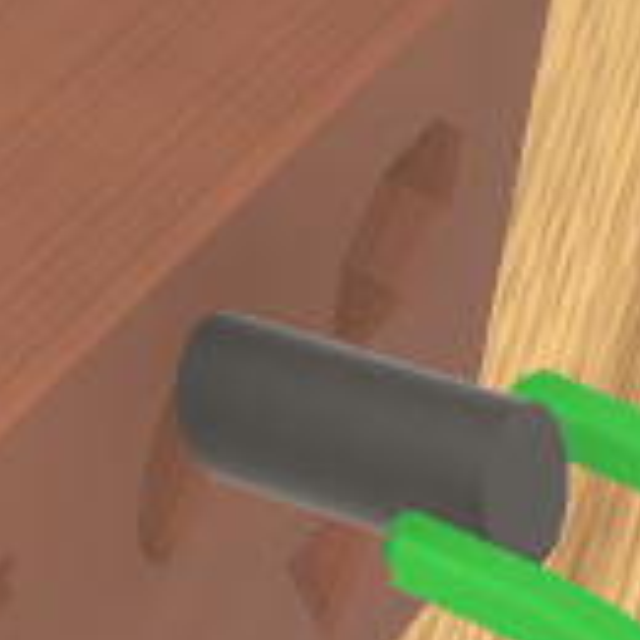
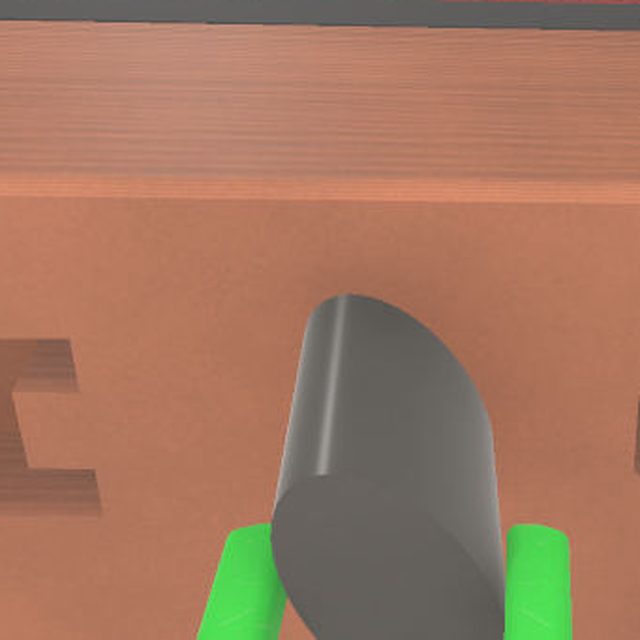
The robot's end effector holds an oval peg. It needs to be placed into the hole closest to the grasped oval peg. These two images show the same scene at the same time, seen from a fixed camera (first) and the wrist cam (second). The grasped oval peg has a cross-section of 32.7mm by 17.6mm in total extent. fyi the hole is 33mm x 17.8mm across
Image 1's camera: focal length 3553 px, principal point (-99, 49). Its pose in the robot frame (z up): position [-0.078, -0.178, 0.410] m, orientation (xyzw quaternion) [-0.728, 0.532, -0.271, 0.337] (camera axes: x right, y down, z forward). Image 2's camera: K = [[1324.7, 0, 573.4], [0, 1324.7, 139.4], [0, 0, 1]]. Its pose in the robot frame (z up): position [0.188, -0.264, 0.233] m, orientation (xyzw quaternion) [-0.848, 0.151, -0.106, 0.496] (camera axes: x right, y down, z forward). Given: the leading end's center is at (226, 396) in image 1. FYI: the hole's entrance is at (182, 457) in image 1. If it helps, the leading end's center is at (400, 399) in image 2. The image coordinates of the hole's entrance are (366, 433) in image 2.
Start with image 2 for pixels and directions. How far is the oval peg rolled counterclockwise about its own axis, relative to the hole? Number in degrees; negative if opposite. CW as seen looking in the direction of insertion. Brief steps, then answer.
Across its leading end, its midline runs from (341, 433) to (460, 364)
Matched to the hole, that would run from (329, 401) to (471, 396)
So it's rolled about 32° counterclockwise
Answer: 32

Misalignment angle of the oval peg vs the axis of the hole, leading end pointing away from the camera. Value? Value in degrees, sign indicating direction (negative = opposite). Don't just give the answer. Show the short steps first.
Leading end at (400, 399)
30 mm back along its center line: (396, 552)
If it were straight, that would be at (375, 588)
The difference has a component of 34.8 px towards the camera
At about 6.94 px/mm, that's 34.8 / 6.94 = 5.0 mm
Its tail end leans asin(5.0 / 30) = 10° that way, so its leading end points away from the camera
Answer: 10

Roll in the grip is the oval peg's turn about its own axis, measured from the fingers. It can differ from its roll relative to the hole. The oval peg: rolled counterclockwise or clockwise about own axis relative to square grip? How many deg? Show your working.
Across its leading end, its midline runs from (341, 433) to (460, 364)
Square in the fingers, that would run from (329, 401) to (471, 396)
So it's rolled about 32° counterclockwise
Answer: Counterclockwise, 32°

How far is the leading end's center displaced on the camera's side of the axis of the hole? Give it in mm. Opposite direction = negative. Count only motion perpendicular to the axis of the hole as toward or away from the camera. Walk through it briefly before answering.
Image 2: leading end at (400, 399), hole at (366, 433)
Image 1: leading end at (226, 396), hole at (182, 457)
Let g be the gap along the axis, d the offset away from image 2's camera, and s the offset to the right in image 2
s ≈ 3.7 mm
In image 2 it looks -4.6 mm out along the axis: 0.67 g + 0.74 d - 0.01 s = -4.6
In image 1 it looks 1.3 mm out along the axis: 0.94 g + 0.21 d + 0.26 s = 1.3
Solving: g = 2.2 mm, d = -8.1 mm
Answer: 8.1

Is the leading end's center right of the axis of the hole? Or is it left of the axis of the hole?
Right

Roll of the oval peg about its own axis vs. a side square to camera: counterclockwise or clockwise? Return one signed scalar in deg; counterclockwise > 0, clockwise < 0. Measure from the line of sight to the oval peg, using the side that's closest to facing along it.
35

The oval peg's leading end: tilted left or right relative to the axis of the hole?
Left

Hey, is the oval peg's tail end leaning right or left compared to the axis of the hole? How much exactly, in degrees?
Right, 3°
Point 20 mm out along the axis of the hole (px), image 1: (331, 536)
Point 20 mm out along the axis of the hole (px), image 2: (346, 551)
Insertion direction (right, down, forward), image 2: [-0.03, -0.49, 0.87]
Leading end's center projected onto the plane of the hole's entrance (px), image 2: (402, 387)
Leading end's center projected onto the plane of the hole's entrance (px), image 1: (210, 388)

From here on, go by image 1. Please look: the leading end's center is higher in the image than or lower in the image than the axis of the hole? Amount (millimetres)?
Higher, 8.6 mm
